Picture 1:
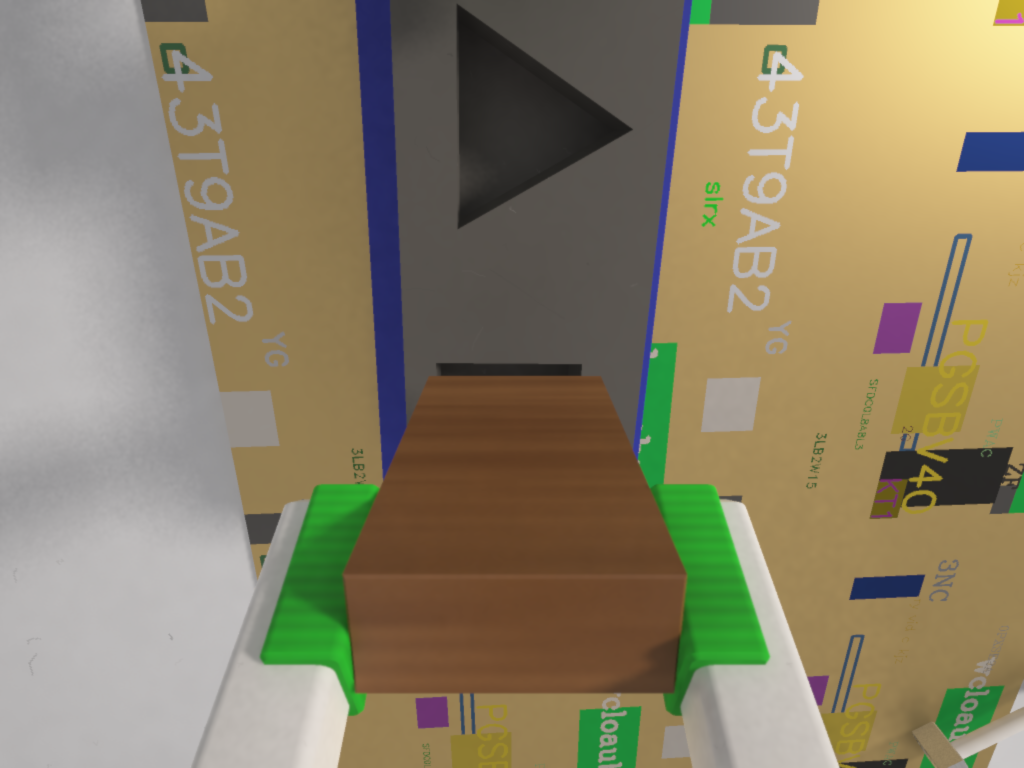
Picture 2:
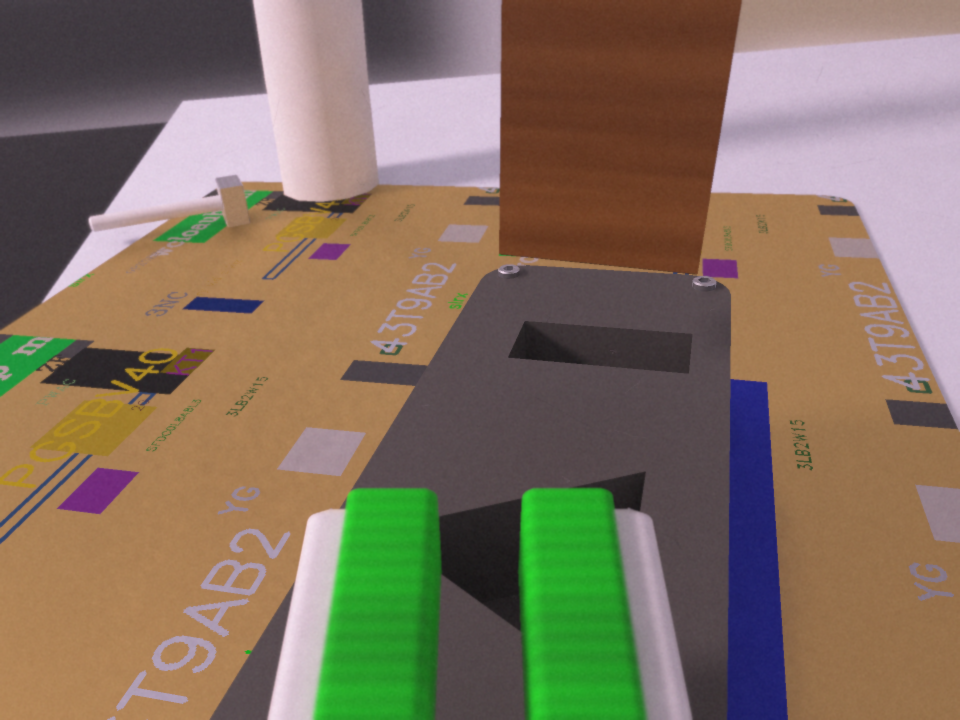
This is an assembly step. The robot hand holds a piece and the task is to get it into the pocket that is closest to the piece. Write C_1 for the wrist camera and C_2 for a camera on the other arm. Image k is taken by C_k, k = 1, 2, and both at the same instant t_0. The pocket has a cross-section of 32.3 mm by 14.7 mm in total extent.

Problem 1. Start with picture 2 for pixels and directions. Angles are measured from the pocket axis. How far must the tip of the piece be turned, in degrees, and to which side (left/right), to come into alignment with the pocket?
3 degrees, right

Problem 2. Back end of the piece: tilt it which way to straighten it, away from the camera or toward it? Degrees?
Away from the camera, 3°

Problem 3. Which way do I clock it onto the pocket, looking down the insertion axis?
Clockwise

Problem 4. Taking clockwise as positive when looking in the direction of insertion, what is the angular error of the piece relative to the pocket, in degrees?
-2°

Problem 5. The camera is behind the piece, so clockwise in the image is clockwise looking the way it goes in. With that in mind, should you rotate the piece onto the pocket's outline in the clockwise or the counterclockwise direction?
Rotate it in the clockwise direction.

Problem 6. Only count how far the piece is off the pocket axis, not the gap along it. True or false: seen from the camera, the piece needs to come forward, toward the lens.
False
